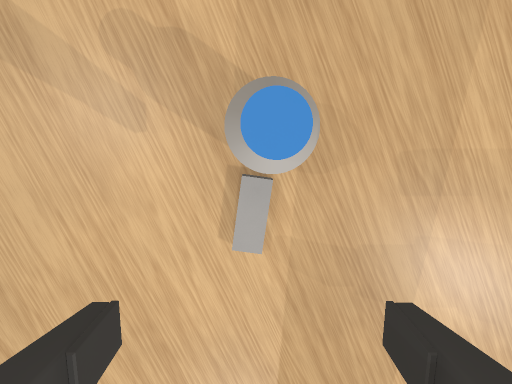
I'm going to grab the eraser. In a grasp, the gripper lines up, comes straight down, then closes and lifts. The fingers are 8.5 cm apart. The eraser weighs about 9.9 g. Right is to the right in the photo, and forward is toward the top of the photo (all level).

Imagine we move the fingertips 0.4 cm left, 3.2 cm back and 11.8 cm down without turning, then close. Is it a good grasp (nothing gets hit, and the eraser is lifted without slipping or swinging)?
No

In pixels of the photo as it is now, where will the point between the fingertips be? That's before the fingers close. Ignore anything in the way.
(247, 266)
